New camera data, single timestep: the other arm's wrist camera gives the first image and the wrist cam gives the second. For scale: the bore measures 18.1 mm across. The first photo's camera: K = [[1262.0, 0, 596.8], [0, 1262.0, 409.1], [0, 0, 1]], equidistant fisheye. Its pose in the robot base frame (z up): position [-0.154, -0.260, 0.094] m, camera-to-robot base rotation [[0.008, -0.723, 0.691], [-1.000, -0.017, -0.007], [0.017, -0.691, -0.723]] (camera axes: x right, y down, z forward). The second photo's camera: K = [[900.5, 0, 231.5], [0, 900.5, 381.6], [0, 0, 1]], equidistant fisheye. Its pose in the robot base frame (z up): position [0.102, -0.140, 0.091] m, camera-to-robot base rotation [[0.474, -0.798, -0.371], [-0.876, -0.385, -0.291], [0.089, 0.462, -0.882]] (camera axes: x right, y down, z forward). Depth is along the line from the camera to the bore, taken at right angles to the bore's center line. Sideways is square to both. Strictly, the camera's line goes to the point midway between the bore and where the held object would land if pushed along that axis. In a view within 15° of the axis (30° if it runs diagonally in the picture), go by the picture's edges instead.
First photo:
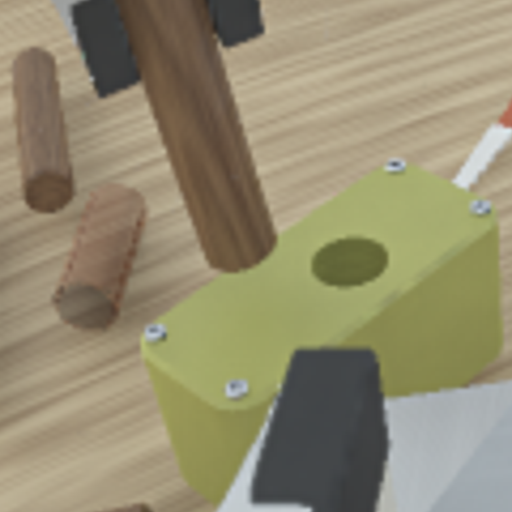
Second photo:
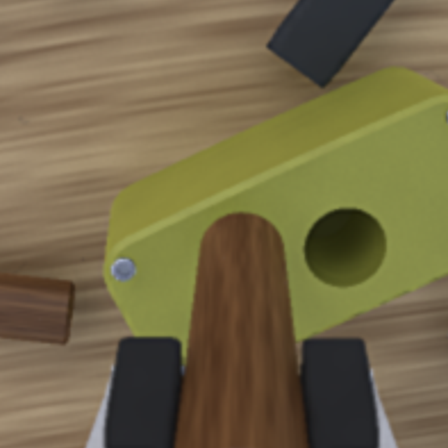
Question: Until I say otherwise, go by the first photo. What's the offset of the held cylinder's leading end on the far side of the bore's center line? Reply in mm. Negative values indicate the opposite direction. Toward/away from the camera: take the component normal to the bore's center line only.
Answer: -1.1
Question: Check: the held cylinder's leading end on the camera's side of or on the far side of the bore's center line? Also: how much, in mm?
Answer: 1.1 mm to the camera's side
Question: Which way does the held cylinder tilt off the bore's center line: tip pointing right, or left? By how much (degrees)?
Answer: 5° right
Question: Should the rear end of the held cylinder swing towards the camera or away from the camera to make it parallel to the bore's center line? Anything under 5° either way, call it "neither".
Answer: neither
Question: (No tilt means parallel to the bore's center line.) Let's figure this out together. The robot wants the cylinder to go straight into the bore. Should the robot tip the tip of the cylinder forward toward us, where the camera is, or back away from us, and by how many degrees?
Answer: Forward toward us, 2 degrees.
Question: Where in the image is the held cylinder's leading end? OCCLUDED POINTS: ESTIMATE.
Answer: [242, 249]
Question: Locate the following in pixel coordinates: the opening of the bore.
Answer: [349, 261]
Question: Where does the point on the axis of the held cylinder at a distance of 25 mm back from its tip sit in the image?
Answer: [212, 162]
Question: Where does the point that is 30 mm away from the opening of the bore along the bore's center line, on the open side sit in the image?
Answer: [334, 153]
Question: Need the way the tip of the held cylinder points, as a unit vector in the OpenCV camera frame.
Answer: [0.06, 0.64, 0.76]
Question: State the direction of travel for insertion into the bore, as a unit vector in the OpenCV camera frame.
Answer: [-0.02, 0.69, 0.72]
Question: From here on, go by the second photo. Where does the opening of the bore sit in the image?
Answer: [345, 248]
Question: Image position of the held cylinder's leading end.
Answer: [242, 250]
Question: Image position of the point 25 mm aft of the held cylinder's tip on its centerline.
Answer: [241, 300]
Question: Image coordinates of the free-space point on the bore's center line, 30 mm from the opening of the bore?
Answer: [378, 301]
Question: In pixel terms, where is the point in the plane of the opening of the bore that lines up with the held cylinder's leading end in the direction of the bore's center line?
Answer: [237, 234]
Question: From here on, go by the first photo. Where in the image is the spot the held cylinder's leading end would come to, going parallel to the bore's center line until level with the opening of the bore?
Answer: [249, 284]
